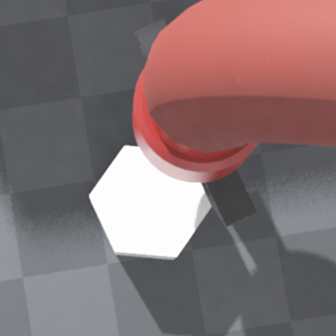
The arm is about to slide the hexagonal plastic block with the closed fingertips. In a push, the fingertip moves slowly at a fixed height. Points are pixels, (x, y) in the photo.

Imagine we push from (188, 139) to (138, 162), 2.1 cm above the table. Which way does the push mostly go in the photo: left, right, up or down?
left

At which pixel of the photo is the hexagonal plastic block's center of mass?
(149, 204)

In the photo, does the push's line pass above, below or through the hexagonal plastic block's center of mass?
Above it

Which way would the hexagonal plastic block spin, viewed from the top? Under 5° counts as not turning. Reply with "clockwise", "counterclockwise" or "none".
counterclockwise
